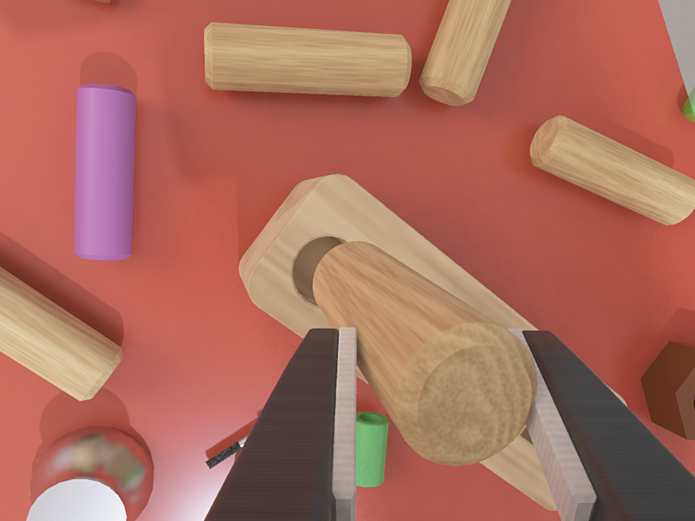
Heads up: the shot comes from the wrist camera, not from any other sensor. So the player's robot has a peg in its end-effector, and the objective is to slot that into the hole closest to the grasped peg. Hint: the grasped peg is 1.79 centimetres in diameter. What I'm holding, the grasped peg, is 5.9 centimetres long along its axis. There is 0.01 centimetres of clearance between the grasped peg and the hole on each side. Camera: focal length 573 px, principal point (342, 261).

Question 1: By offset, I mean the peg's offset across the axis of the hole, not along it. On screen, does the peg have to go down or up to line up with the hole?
Down

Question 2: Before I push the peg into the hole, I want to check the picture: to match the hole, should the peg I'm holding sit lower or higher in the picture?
lower

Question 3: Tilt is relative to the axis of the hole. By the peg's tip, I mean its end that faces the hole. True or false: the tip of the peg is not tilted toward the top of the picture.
False

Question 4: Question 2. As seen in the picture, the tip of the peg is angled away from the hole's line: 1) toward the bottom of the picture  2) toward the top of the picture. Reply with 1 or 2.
2

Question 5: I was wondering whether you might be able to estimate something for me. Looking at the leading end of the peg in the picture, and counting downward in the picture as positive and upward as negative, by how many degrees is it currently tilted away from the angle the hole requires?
-6°
